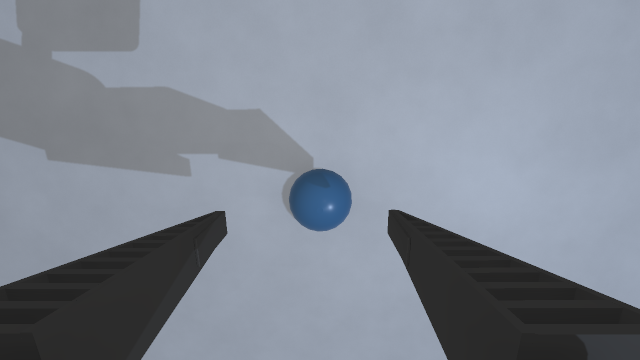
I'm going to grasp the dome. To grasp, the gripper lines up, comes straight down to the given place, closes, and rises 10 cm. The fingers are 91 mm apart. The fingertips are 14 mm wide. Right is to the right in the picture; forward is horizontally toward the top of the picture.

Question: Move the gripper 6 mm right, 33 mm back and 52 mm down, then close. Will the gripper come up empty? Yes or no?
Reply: Yes

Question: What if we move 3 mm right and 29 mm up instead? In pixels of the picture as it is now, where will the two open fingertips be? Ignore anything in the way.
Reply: (210, 248) and (411, 247)

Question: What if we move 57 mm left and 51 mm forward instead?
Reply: (110, 130) and (284, 128)
